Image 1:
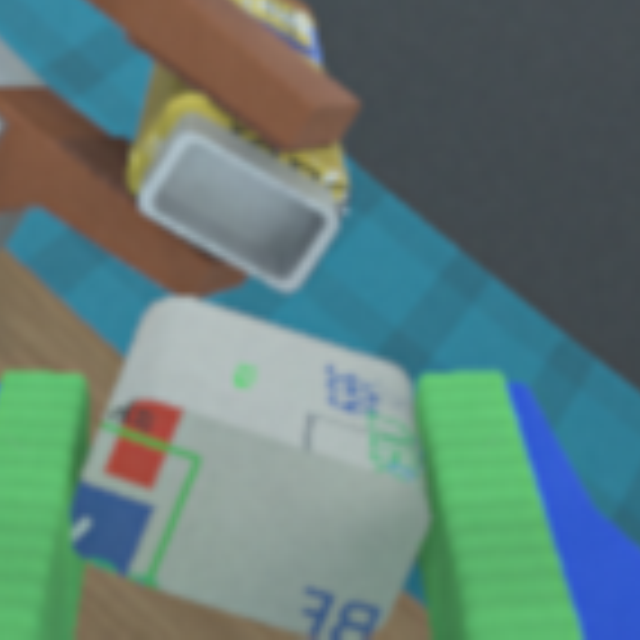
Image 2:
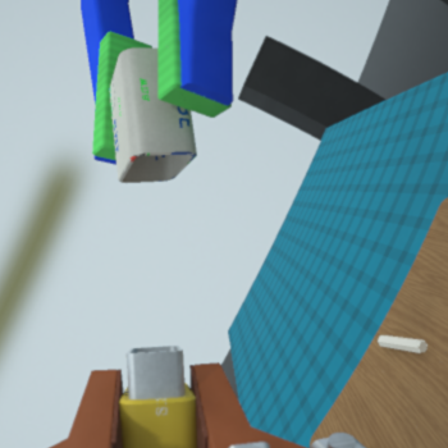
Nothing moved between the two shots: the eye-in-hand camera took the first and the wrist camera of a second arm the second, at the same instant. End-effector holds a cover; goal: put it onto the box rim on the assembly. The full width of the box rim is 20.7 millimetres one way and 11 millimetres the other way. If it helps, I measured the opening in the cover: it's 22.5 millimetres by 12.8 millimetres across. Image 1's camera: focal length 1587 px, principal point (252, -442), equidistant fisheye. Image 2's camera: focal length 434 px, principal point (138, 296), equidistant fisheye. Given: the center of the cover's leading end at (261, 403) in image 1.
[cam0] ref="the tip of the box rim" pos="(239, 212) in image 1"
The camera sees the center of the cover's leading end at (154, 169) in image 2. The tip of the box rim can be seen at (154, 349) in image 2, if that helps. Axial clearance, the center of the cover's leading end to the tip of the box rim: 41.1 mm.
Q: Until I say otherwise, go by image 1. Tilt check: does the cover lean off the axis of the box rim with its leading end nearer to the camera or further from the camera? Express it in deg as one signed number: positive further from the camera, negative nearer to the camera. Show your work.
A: Leading end at (261, 403)
20 mm back along its center line: (250, 494)
If it were straight, that would be at (265, 512)
The difference has a component of 17.3 px nearer to the camera
At about 10.97 px/mm, that's 17.3 / 10.97 = 1.6 mm
Its back end leans asin(1.6 / 20) = 5° that way, so its leading end points further from the camera
=> 5

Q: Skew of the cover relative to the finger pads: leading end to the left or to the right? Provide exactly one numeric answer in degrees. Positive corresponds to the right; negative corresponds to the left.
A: 3

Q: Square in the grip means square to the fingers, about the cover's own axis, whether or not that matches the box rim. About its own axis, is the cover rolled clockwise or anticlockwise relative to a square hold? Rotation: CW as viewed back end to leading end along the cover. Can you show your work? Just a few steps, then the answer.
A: Across its leading end, its midline runs from (128, 357) to (394, 445)
Square in the fingers, that would run from (120, 399) to (403, 403)
So it's rolled about 20° clockwise
=> Clockwise

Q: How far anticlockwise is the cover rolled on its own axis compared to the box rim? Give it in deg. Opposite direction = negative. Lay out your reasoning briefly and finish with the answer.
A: Across its leading end, its midline runs from (128, 357) to (394, 445)
Matched to the box rim, that would run from (140, 333) to (380, 469)
So it's rolled about 12° anticlockwise
=> 12

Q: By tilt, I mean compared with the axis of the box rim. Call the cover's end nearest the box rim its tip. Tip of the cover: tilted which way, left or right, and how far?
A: 3° to the right

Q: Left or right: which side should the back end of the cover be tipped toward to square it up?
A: Right

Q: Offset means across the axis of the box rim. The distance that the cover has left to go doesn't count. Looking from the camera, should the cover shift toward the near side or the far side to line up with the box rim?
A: Near side

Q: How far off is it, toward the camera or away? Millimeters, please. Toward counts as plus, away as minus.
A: -4.4 mm
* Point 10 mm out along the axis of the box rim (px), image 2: (151, 302)
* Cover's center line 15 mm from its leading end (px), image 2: (148, 111)
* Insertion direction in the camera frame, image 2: [0.06, 1.00, -0.07]
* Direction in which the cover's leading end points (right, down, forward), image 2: [0.10, 0.99, 0.02]
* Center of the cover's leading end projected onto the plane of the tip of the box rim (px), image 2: (166, 347)
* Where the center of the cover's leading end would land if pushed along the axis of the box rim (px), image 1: (256, 248)
